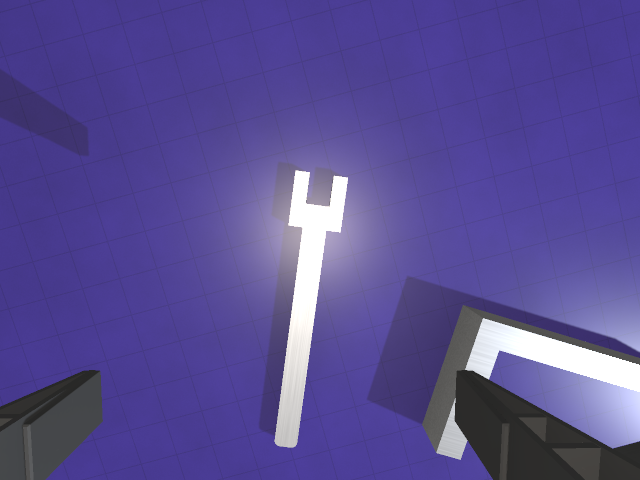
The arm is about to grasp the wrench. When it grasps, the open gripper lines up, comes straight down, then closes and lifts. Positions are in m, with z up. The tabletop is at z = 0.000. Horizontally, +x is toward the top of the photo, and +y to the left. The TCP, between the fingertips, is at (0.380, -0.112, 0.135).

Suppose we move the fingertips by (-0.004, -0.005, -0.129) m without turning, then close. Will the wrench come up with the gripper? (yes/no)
yes

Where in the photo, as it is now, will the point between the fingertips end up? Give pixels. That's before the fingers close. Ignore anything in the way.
(305, 300)

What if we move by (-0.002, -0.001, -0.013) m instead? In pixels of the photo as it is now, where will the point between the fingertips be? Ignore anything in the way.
(286, 383)
